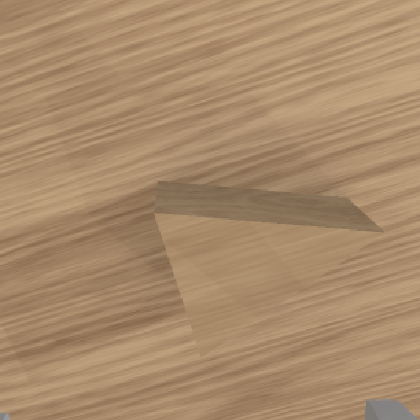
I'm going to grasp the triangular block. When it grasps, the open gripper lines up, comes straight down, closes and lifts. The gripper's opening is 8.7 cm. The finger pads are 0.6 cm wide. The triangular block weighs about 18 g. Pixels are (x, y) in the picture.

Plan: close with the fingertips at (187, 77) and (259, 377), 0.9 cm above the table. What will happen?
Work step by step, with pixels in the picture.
Way in: clear.
The fingers overlap it by 2.2 cm from their tips.
Width at the pads: 3.0 cm
Once gripped, the pads press on it about 20° from head-on.
Weight: about 18 g
Center of mass: (238, 248), 0.3 cm horizontally from the middle of where it's gripped
The pads can hold that.
Answer: It's held firmly, and lifts cleanly.
